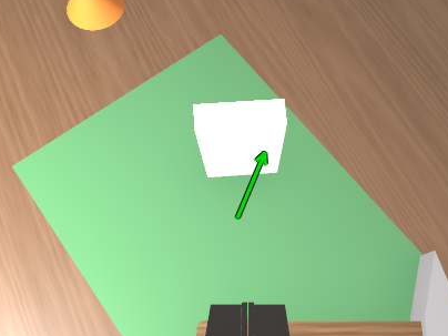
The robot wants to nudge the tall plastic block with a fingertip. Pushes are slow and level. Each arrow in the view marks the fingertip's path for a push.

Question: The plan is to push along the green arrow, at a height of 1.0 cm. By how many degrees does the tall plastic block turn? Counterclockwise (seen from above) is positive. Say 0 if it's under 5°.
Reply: 34
